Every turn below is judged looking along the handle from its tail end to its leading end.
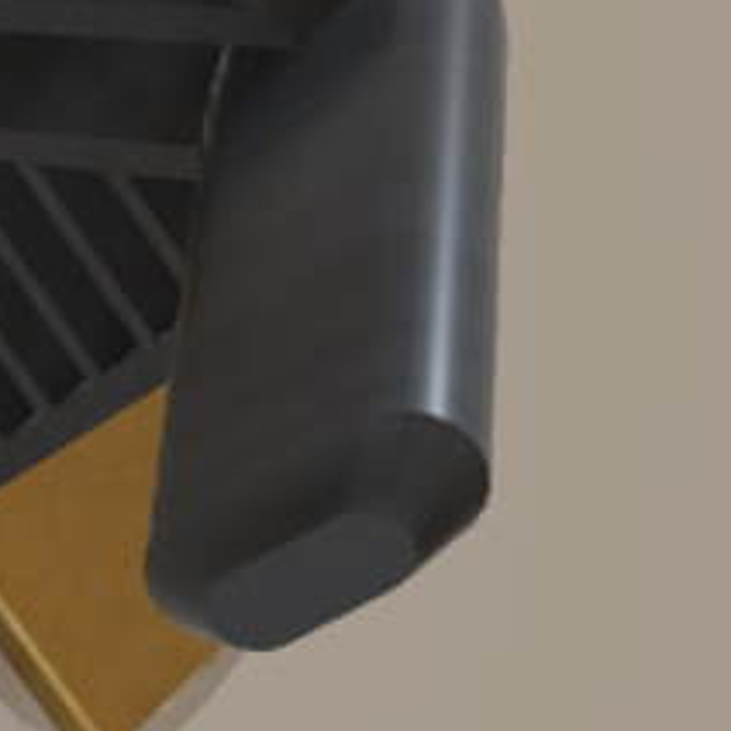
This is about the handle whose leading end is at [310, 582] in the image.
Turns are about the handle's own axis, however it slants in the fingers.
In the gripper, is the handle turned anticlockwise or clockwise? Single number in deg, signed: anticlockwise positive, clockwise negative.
-5
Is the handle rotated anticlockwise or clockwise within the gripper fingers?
clockwise
